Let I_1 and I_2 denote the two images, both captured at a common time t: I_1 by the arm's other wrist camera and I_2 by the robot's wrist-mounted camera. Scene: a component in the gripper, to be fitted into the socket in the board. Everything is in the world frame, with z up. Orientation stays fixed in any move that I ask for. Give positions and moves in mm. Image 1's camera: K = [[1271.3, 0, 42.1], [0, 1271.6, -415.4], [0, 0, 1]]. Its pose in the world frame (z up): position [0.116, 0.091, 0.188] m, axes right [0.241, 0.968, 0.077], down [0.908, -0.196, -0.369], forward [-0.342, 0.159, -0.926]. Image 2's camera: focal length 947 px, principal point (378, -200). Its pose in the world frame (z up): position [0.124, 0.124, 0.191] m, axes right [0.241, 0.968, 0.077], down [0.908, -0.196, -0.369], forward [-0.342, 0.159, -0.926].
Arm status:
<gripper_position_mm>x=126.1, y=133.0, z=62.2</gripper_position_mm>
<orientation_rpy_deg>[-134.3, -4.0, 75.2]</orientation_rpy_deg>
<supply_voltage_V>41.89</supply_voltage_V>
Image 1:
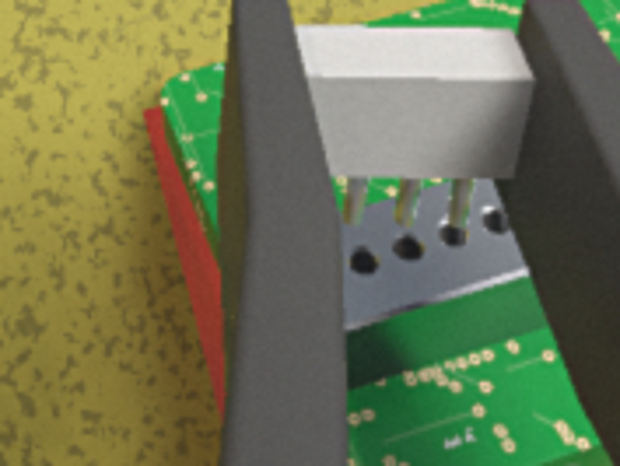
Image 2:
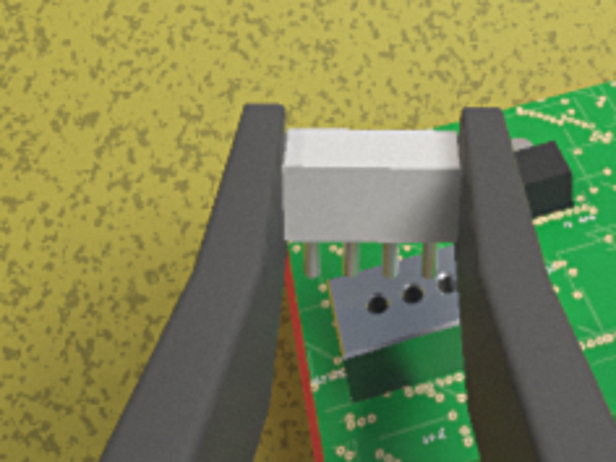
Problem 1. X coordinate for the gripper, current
126.1 mm

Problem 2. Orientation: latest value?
[-134.3, -4.0, 75.2]

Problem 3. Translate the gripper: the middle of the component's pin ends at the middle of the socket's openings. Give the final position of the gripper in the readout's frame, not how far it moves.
x=131.4, y=141.2, z=50.3
